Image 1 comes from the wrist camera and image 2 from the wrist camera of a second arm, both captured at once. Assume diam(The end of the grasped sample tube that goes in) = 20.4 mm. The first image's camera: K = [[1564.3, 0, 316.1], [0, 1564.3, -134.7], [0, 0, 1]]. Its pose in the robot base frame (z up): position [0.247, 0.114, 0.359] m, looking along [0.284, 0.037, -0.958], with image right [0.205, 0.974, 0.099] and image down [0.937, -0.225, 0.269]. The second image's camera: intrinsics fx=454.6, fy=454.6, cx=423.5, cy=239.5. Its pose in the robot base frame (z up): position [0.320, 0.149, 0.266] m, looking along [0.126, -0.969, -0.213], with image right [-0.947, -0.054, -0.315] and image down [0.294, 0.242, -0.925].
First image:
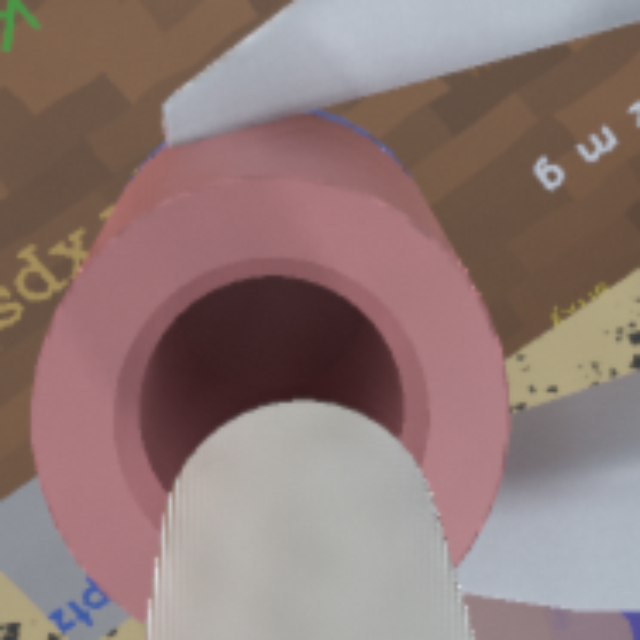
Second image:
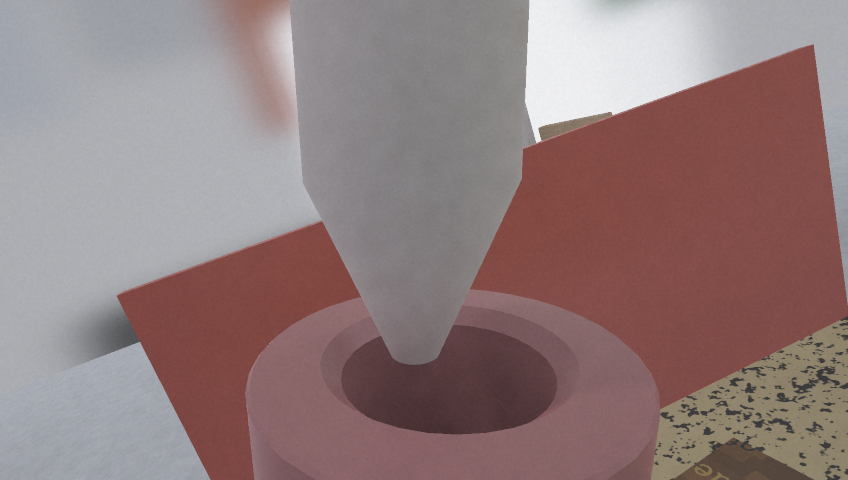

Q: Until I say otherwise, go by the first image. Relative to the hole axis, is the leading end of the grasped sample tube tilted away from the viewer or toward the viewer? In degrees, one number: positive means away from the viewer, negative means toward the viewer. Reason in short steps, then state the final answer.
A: If it were straight, the grasped sample tube would be seen about 18° from end-on
It's seen about 19° from end-on
Its rear end leans 19 - 18 = 1° away from the viewer, so its leading end points toward the viewer
Final answer: -1

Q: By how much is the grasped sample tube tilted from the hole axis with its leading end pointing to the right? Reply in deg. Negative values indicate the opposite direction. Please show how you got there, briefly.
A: Leading end at [295, 455]
30 mm back along its center line: [305, 612]
If it were straight, that would be at [302, 609]
The difference has a component of 2.7 px to the right
At about 15.27 px/mm, that's 2.7 / 15.27 = 0.2 mm
Its rear end leans asin(0.2 / 30) = 0° that way
Final answer: 0

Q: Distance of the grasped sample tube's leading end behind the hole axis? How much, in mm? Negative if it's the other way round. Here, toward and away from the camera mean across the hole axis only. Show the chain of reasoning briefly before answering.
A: The first image: leading end at [295, 455], hole at [271, 416]
The second image: leading end at [415, 352], hole at [448, 352]
Let g be the gap along the axis, d the offset away from the first image's camera, and s the offset to the right in the first image
s ≈ 1.9 mm
In the first image it looks 3.1 mm out along the axis: 0.29 g + 0.96 d - 0.02 s = 3.1
In the second image it looks -0.1 mm out along the axis: 0.88 g + 0.09 d - 0.46 s = -0.1
Solving: g = 0.6 mm, d = 3.1 mm
Final answer: 3.1

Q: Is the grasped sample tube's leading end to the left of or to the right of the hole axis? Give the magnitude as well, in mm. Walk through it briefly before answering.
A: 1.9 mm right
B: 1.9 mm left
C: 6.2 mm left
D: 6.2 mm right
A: Leading end at [295, 455], hole at [271, 416]
Gap along the axis ≈ 0.6 mm
Pushed straight in, it lands at [295, 453]
Its miss has a component of 22.7 px to the right
Scale that way ≈ 11.77 px/mm
Offset = 22.7 / 11.77 = 1.9 mm
Final answer: A
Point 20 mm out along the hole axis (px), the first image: [271, 502]
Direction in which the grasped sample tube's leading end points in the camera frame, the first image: [-0.03, 0.03, 1.00]
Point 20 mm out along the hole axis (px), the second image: [450, 164]
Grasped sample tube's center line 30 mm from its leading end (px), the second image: [410, 46]
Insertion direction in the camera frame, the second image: [0.00, 0.97, 0.24]
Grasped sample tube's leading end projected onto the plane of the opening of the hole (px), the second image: [415, 357]
